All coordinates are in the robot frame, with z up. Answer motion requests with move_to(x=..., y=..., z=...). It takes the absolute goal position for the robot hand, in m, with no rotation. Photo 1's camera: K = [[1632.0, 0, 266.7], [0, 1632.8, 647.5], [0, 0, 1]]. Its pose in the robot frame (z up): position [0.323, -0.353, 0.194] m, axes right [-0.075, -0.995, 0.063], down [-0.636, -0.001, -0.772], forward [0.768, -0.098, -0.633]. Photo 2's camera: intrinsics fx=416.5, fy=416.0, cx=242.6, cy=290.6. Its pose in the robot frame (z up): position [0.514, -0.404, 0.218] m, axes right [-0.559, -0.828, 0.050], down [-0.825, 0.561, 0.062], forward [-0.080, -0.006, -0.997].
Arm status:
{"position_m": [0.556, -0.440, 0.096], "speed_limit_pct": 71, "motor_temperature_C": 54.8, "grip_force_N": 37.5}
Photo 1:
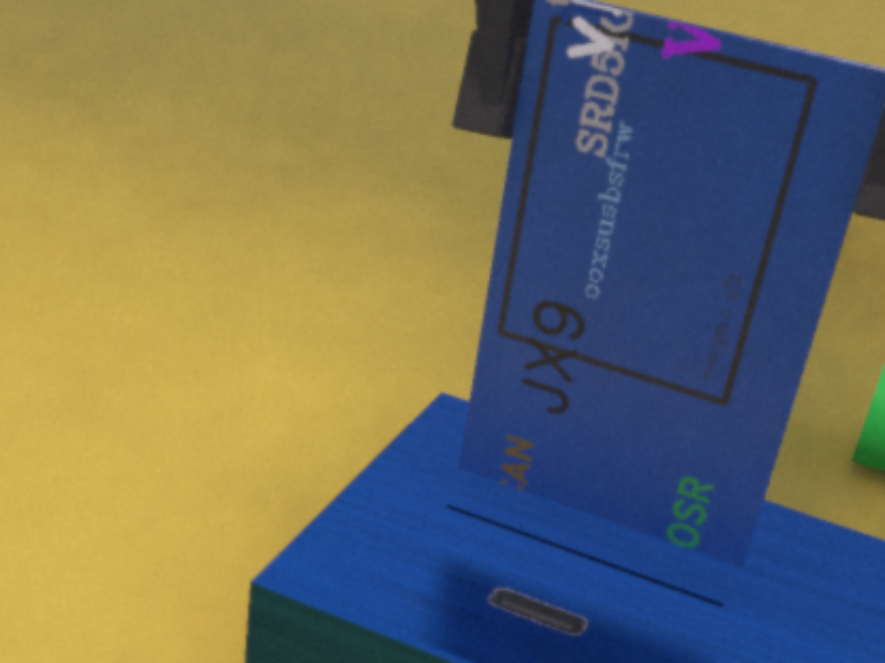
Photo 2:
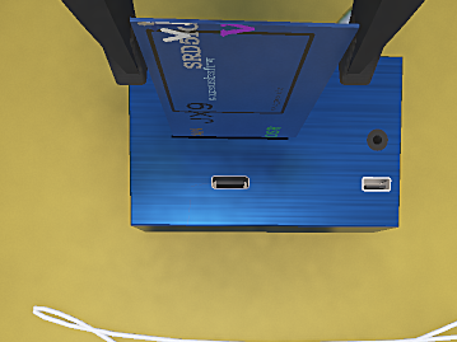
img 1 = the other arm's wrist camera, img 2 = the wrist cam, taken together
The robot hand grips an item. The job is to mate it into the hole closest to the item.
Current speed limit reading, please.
71%
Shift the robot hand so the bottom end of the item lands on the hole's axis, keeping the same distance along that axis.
move_to(x=0.559, y=-0.440, z=0.096)
